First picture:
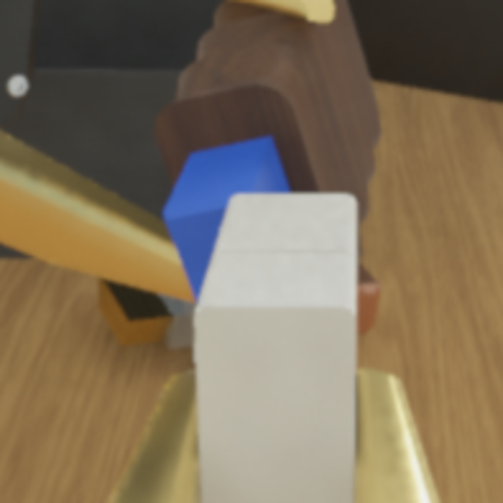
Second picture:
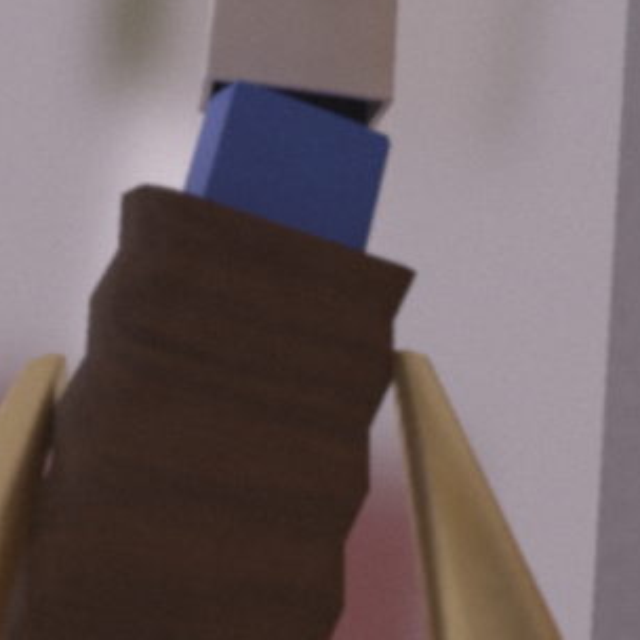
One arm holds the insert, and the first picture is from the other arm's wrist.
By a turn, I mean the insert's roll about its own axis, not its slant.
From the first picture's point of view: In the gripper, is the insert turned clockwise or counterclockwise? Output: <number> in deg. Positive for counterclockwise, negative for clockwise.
22.9

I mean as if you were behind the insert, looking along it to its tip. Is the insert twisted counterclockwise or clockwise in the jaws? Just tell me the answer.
Clockwise

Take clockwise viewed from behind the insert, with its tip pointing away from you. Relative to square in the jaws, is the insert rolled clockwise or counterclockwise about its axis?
Clockwise

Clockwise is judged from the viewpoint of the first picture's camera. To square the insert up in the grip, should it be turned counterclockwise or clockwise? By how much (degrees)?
Clockwise, 22.9°
